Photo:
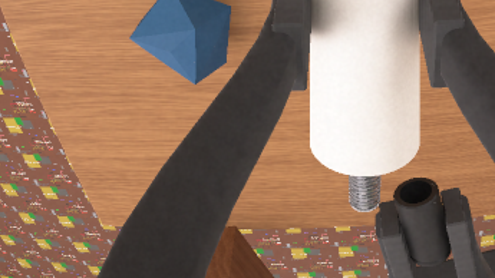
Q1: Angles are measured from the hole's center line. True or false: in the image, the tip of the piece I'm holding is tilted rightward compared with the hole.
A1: False
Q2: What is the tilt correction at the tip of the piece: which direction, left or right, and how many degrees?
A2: Right, 12°
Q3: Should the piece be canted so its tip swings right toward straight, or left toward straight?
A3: Right
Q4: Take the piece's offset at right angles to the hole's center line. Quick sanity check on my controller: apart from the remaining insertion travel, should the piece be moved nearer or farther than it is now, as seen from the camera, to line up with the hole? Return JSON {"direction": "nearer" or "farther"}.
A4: {"direction": "farther"}
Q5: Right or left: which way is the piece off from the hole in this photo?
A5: It's off to the left.
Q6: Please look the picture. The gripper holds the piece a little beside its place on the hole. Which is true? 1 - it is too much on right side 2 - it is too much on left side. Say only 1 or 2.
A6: 2
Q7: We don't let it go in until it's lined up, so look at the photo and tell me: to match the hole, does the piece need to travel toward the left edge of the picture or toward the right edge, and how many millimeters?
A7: Toward the right edge, 13.1 mm
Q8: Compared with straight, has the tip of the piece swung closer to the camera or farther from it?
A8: farther
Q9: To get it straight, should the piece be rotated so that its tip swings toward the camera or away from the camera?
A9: Toward the camera
